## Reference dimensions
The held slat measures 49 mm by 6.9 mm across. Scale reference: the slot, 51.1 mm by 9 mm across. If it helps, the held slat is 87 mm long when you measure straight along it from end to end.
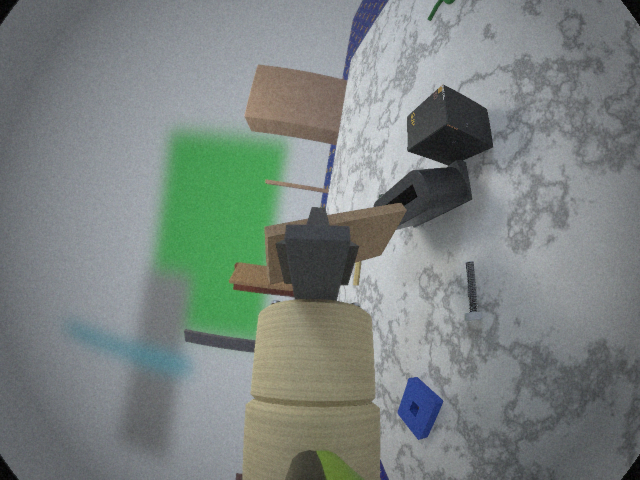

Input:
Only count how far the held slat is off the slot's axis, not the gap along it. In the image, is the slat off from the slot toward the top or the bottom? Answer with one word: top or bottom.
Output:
bottom
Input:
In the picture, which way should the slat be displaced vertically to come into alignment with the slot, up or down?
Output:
Up
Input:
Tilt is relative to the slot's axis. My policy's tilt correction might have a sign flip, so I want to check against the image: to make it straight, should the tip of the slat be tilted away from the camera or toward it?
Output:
The tip should be tilted toward the camera.
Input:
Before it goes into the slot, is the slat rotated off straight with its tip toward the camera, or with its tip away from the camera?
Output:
It's rotated with its tip away from the camera.
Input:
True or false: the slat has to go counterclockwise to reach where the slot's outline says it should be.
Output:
False.
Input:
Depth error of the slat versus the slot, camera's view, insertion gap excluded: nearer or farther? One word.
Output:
nearer
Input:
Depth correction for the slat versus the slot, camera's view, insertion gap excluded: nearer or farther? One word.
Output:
farther
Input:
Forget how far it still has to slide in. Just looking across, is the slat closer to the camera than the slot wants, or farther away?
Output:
closer
